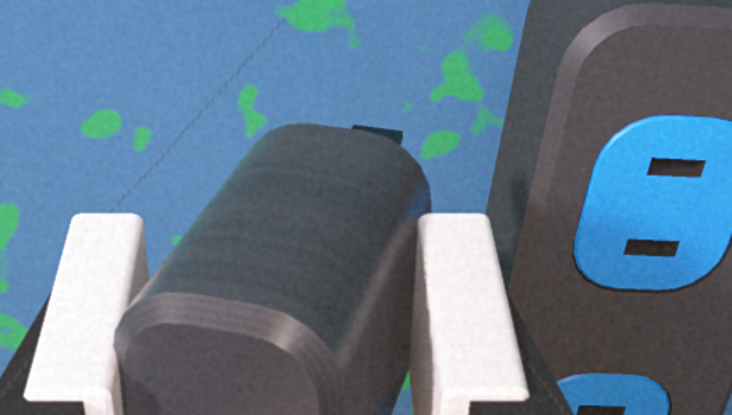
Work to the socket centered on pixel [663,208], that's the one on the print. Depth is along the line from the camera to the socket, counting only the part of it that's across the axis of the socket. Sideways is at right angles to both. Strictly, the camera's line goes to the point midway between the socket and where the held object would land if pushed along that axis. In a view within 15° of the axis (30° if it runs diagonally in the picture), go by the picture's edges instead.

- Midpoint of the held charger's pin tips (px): (376, 177)
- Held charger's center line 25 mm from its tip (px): (322, 276)
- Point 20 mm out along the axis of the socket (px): (710, 294)
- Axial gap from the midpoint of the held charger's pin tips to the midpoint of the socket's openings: 4.0 mm
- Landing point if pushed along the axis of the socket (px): (373, 162)
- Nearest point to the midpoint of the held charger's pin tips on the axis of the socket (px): (672, 224)
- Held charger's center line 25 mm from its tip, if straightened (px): (398, 291)
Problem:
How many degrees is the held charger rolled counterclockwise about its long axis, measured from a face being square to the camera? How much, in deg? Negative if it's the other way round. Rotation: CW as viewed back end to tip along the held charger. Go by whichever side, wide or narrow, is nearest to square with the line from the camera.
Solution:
+23
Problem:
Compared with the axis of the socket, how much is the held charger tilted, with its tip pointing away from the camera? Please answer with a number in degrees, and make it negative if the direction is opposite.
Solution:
+11
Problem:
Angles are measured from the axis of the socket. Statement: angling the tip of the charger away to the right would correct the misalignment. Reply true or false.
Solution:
false
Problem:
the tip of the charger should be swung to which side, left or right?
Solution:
left
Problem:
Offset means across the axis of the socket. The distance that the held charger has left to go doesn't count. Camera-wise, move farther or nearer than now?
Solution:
Farther
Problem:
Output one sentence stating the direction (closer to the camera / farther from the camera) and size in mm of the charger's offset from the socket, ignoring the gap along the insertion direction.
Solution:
The charger is 23.7 mm closer to the camera.
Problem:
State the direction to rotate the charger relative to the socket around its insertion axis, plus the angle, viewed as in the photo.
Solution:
clockwise, 5°
